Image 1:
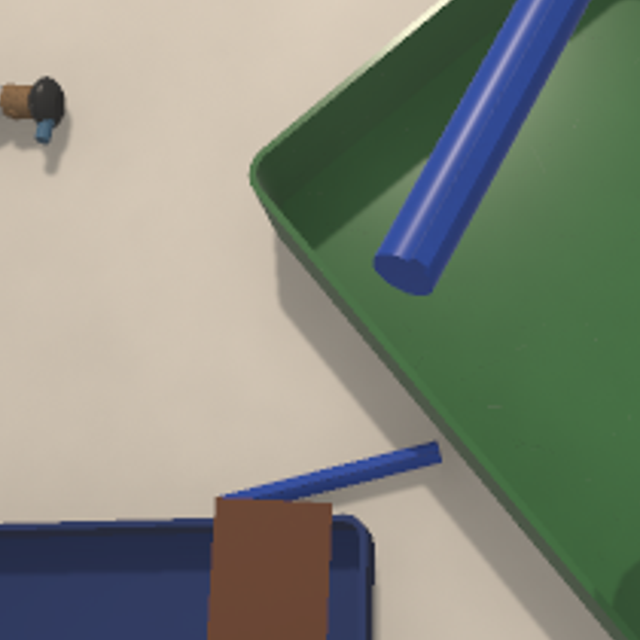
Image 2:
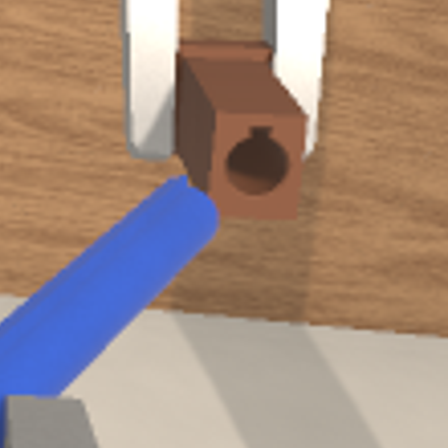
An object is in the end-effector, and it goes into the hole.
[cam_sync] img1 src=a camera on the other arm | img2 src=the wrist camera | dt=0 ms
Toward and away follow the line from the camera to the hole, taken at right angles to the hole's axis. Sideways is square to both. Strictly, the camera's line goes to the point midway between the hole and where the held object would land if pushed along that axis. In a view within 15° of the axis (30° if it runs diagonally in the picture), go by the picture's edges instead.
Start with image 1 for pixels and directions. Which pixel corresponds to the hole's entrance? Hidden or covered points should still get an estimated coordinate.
x=273, y=514

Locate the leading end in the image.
x=402, y=275

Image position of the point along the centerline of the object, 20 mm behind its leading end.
x=479, y=136

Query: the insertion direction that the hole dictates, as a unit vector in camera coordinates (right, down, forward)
[-0.05, 0.99, -0.16]

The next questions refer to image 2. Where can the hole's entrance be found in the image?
x=256, y=167

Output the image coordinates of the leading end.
x=187, y=217

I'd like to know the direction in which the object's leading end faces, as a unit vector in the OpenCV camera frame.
[0.45, -0.29, 0.84]

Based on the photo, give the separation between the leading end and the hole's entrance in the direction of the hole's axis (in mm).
29

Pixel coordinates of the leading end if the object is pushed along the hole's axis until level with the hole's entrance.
x=159, y=150

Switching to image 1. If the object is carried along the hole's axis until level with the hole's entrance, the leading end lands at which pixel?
x=394, y=517

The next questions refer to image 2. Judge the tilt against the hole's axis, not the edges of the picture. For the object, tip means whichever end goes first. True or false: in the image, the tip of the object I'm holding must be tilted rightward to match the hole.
False

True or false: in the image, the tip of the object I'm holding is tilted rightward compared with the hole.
True

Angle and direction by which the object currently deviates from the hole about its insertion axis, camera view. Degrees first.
18° counterclockwise

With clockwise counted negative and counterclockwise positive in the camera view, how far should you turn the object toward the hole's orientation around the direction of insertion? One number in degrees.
-18°

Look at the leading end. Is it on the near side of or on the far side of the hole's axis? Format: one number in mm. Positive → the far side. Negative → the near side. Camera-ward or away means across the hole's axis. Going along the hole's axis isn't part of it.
-9

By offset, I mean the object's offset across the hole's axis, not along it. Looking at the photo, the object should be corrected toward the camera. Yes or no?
No

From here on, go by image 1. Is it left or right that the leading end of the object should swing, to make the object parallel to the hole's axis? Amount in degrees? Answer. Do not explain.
25 degrees right

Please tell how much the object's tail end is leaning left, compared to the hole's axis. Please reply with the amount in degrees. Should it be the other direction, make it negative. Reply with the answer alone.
-25
